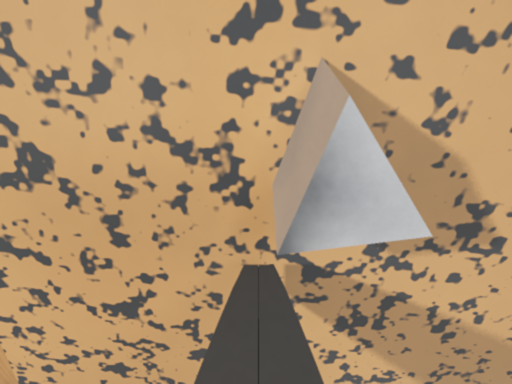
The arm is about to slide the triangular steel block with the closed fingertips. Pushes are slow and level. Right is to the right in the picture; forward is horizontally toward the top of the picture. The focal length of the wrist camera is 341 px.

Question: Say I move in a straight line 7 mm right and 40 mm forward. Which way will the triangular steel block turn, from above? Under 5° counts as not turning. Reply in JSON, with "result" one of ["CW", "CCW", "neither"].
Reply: {"result": "CW"}

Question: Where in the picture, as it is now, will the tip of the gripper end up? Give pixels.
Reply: (284, 183)

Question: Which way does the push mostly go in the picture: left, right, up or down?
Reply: up

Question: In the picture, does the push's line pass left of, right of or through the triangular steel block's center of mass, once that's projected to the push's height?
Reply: Left of it

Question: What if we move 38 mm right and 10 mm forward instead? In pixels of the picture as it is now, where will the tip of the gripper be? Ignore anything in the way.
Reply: (369, 257)
